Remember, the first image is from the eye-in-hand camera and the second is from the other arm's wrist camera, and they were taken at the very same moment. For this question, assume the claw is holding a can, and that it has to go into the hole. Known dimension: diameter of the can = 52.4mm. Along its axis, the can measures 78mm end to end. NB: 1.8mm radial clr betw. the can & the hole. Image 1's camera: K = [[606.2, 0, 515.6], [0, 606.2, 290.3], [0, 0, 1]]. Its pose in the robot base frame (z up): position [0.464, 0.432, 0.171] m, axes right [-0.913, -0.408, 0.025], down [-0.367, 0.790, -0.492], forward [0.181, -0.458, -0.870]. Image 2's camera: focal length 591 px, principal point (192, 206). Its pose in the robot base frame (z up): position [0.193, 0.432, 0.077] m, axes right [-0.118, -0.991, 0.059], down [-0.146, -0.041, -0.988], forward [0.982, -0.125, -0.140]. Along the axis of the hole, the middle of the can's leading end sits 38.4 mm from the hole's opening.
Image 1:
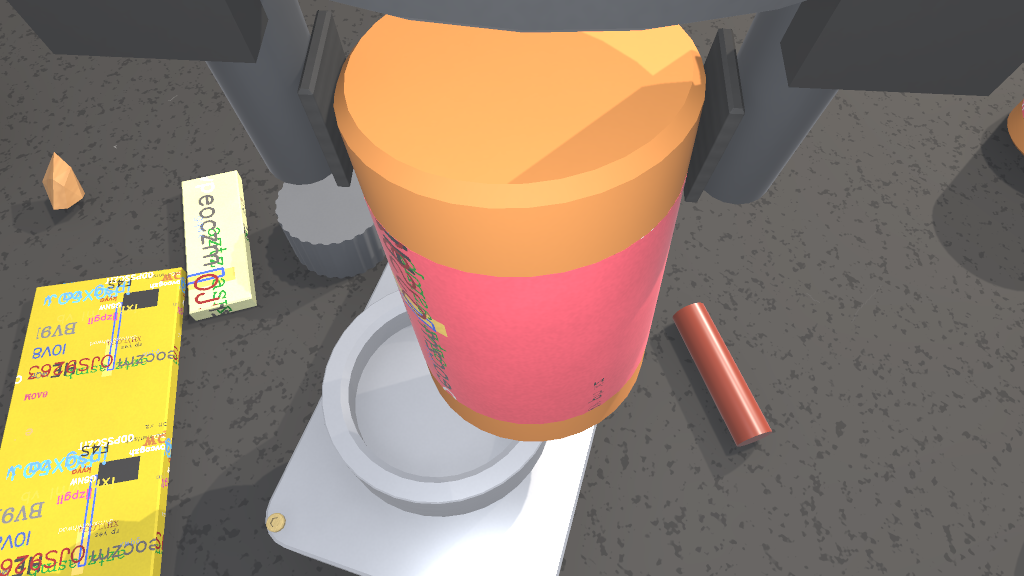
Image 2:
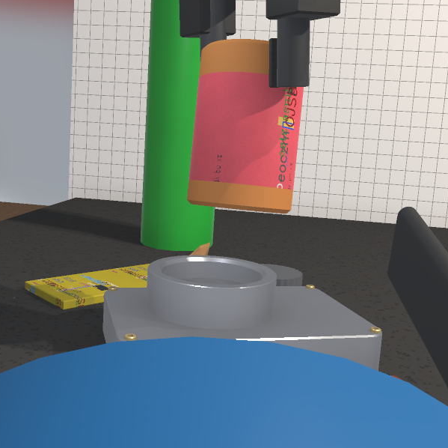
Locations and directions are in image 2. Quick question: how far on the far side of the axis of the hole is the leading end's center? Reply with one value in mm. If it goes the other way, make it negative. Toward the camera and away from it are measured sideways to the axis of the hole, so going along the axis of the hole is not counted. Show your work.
Image 2: leading end at (238, 208), hole at (212, 269)
Image 1: leading end at (534, 342), hole at (440, 381)
Let g be the gap along the axis, d the offset away from image 2's camera, and s the offset to the right in image 2
s ≈ 11.6 mm
In image 2 it looks 31.4 mm out along the axis: 0.97 g + 0.24 d = 31.4
In image 1 it looks 24.3 mm across the axis (right is positive): -0.64 d + 0.77 s = 24.3
Solving: g = 38.3 mm, d = -24.0 mm
Final answer: -24.0

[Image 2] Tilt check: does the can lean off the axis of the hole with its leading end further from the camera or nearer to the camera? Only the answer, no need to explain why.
nearer
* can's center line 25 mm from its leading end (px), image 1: (530, 282)
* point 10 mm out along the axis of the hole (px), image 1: (437, 368)
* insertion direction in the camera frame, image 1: [-0.03, 0.49, 0.87]
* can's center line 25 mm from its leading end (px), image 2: (243, 159)
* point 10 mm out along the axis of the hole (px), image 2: (213, 252)
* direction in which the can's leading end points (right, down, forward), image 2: [-0.10, 0.99, 0.02]
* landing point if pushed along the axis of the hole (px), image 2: (233, 282)
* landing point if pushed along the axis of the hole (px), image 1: (527, 395)

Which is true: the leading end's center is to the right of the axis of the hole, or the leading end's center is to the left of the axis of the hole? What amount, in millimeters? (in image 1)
right, 26.0 mm

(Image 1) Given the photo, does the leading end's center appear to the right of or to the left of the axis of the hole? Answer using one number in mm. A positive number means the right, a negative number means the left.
26.0
